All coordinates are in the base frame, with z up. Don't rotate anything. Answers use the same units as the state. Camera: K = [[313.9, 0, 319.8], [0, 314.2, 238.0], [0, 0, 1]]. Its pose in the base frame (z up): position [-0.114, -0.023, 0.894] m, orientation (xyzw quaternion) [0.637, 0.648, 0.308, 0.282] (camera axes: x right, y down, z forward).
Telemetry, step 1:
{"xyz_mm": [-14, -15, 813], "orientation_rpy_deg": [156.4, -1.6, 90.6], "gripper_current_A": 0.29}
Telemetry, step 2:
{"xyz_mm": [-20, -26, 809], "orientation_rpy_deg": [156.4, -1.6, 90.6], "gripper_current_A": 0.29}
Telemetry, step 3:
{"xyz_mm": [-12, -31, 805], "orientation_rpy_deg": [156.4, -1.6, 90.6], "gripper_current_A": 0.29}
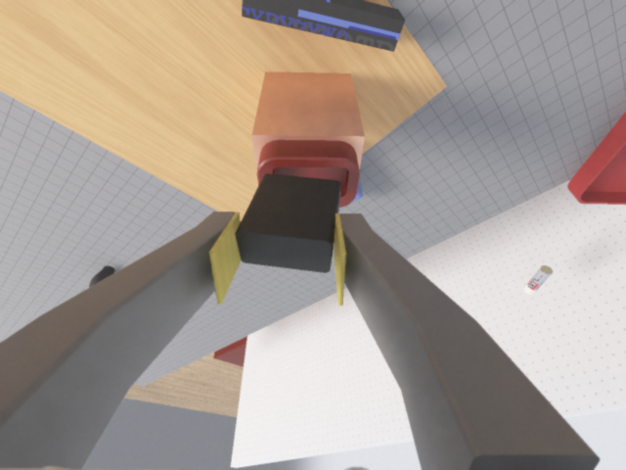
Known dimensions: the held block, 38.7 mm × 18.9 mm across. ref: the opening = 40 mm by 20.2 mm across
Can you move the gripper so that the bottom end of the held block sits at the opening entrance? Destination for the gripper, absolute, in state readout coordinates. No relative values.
[-8, -27, 792]
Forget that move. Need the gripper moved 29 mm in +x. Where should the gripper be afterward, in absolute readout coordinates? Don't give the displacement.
[17, -31, 805]
